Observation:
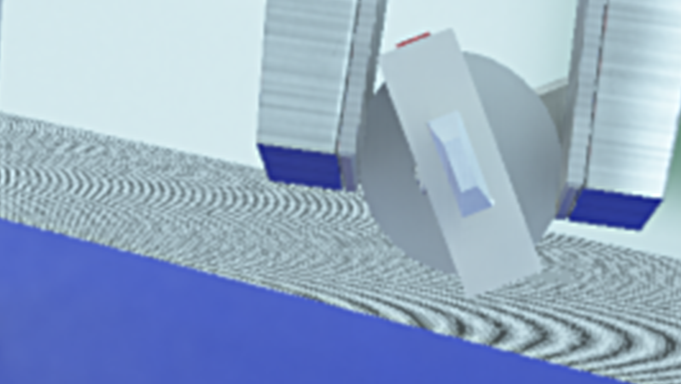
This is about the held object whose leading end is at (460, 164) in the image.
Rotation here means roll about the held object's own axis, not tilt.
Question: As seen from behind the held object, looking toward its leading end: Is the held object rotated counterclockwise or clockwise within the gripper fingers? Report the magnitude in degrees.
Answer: Clockwise, 28 deg
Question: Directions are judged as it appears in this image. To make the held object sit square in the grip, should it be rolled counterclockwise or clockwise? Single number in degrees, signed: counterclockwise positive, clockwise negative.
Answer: -28
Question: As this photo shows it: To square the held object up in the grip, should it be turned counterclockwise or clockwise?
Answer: Clockwise
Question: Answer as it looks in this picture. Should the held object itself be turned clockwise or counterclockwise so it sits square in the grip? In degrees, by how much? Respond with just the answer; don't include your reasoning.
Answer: Clockwise, 28 deg
